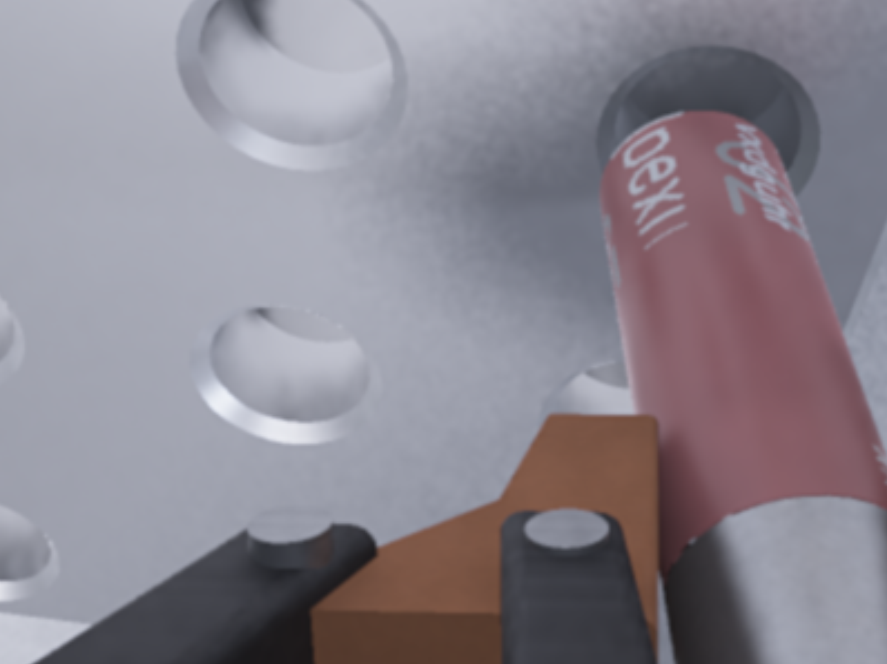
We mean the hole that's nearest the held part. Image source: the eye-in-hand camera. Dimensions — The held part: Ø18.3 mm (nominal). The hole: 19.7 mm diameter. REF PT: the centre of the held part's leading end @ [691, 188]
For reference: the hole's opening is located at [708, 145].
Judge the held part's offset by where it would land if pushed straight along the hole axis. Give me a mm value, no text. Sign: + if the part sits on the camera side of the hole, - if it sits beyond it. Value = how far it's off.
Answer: 1.0
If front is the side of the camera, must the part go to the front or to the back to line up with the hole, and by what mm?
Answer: To the back, 1.0 mm.
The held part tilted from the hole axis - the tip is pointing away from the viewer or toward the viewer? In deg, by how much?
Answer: Toward, 1°
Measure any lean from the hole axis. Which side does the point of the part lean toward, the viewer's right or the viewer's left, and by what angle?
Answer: The viewer's left, 8°
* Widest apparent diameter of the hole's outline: 188 px
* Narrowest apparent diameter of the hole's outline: 158 px
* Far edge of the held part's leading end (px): [694, 260]
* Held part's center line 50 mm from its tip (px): [799, 607]
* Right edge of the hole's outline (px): [802, 141]
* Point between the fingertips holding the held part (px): [787, 526]
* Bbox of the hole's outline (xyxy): [614, 62, 801, 221]
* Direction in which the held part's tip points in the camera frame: [-0.11, -0.65, 0.76]
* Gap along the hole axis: 9.1 mm
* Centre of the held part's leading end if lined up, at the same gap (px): [710, 196]
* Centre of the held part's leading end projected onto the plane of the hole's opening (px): [689, 138]
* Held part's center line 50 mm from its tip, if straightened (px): [702, 606]
